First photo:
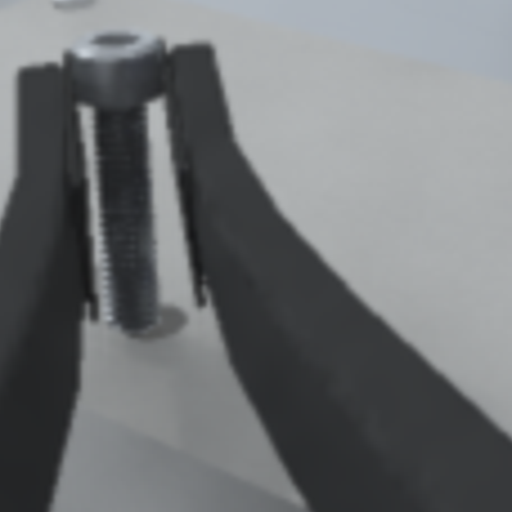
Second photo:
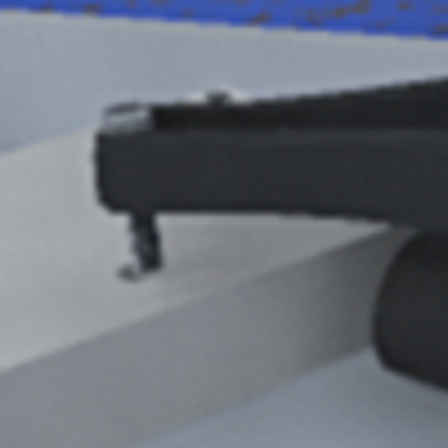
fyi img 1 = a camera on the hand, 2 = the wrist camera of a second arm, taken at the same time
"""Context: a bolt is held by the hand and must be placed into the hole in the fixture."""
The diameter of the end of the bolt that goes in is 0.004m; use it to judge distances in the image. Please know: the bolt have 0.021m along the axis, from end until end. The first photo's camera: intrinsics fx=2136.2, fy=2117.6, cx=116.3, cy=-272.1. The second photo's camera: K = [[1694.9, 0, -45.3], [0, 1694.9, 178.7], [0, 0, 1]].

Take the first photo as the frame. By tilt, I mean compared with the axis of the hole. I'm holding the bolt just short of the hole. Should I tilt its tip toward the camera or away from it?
Away from the camera.
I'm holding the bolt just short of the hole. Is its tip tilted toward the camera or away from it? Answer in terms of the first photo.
Toward the camera.
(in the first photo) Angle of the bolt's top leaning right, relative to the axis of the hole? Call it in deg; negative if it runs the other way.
+4
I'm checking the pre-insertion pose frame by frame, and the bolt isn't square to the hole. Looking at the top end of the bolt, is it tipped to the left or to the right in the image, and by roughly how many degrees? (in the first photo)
To the right, about 4°
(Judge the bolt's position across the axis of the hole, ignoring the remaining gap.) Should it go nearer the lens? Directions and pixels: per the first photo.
No
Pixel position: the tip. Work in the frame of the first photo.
(133, 322)
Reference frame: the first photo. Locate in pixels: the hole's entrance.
(153, 321)
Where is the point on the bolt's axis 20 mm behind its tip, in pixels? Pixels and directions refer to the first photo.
(115, 48)
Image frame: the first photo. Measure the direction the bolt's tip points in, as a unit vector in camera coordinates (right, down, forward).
[0.06, 0.99, 0.15]
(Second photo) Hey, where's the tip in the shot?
(149, 269)
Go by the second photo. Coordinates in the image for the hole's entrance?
(136, 272)
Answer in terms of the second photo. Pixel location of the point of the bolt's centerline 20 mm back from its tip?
(126, 113)
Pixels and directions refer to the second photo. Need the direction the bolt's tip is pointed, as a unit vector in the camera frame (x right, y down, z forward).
[0.17, 0.94, 0.30]
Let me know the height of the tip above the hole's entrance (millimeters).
1 mm
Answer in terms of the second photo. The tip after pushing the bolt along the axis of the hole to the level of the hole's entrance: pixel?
(149, 277)
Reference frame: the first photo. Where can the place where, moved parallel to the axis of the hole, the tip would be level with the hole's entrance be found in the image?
(135, 337)
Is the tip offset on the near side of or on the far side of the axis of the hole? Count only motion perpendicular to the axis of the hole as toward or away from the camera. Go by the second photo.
Near side
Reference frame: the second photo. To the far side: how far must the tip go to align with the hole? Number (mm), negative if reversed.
+2
